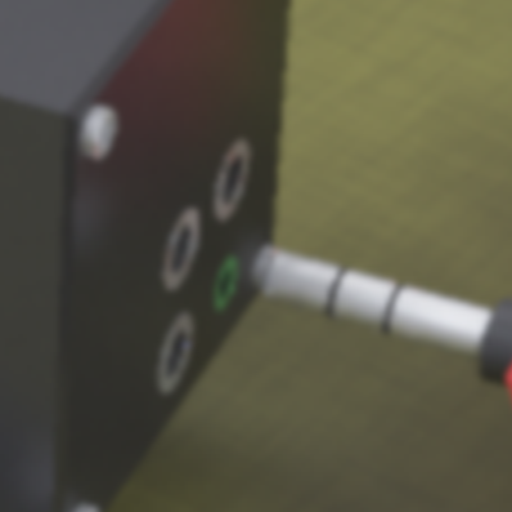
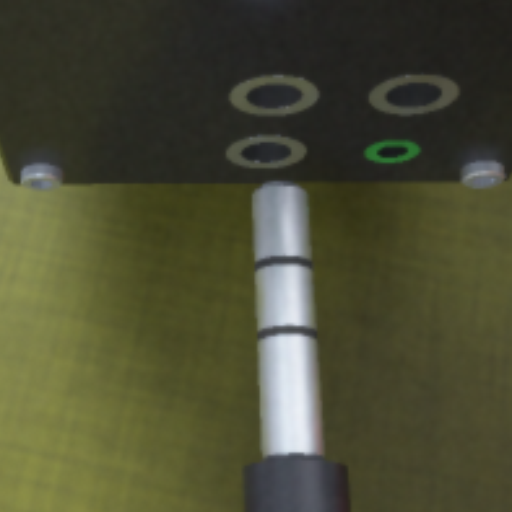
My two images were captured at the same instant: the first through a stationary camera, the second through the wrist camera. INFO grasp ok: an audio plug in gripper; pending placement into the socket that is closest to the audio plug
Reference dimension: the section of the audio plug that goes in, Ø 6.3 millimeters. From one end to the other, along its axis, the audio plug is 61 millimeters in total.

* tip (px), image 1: (268, 273)
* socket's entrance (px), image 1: (181, 249)
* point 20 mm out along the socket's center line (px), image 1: (329, 291)
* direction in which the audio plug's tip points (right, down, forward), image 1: [-0.92, -0.29, 0.28]
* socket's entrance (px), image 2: (274, 96)
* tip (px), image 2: (279, 188)
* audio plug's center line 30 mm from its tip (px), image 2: (294, 468)
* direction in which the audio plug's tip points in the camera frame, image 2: [0.00, -0.85, 0.53]
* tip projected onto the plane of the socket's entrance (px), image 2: (274, 95)
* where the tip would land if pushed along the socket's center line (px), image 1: (181, 248)
